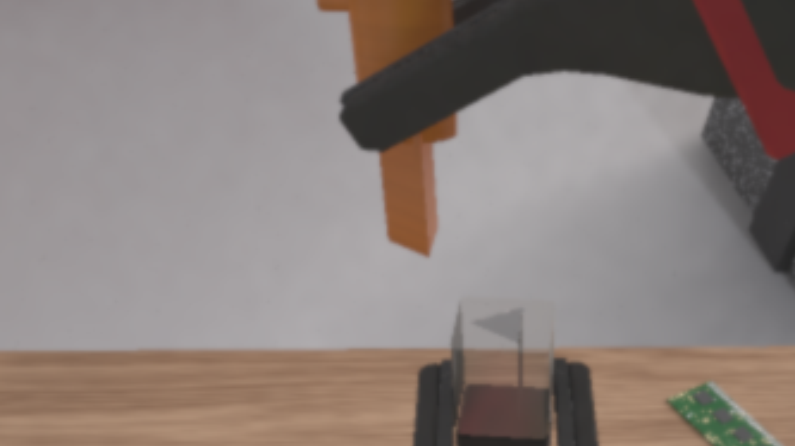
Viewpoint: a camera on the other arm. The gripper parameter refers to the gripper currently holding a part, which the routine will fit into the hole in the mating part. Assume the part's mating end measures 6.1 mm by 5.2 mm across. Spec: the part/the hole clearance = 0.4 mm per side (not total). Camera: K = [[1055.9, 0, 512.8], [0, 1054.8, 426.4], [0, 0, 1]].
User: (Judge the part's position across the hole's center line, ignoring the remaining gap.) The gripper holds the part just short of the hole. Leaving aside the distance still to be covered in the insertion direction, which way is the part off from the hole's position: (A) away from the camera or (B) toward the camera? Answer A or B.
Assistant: B

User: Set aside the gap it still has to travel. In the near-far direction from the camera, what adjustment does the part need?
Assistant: Move it farther from the camera.

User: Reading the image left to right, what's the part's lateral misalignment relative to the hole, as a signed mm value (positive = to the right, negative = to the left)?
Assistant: -10 mm

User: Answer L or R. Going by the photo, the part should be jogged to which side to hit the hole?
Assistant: R

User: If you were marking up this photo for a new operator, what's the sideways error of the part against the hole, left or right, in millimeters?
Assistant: Left, 10 mm
